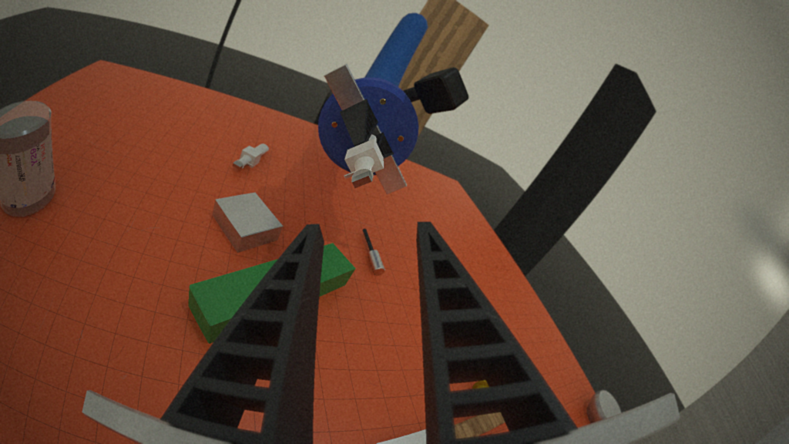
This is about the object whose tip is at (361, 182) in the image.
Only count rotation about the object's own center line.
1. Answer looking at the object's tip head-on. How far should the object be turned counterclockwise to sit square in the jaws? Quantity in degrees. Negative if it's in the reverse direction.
2
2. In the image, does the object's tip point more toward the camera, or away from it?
toward
